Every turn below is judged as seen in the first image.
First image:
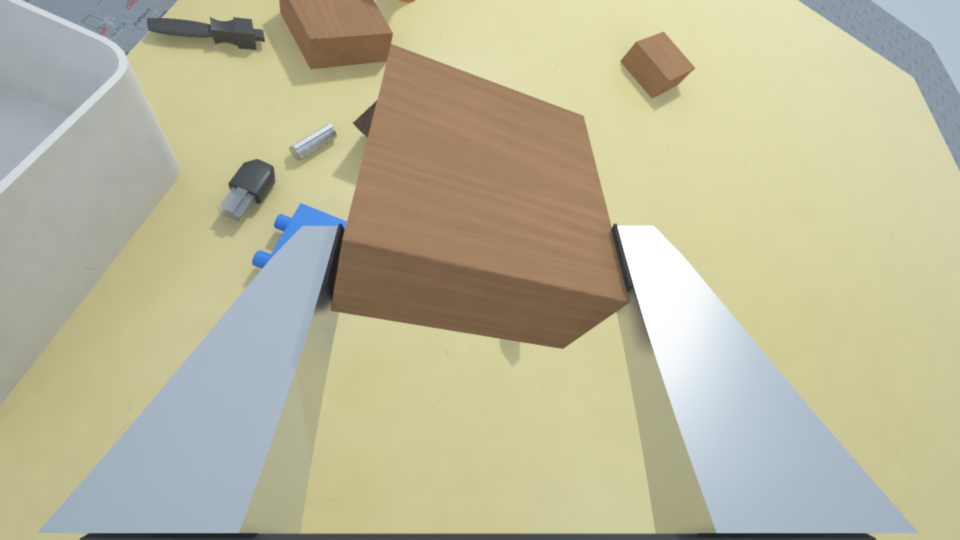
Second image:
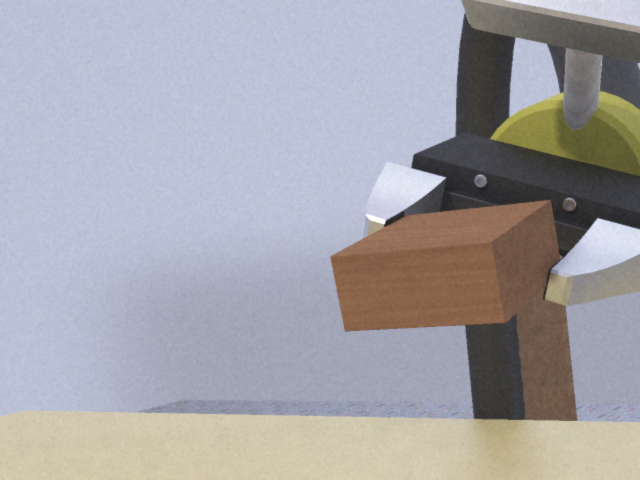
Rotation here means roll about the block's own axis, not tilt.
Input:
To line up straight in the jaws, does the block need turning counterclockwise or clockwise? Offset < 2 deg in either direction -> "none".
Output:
Counterclockwise
